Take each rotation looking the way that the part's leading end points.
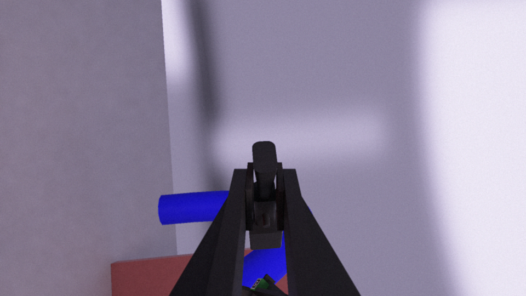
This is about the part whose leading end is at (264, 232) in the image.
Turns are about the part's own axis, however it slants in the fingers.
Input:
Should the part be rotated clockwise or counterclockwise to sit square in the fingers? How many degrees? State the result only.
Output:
Clockwise, 5°
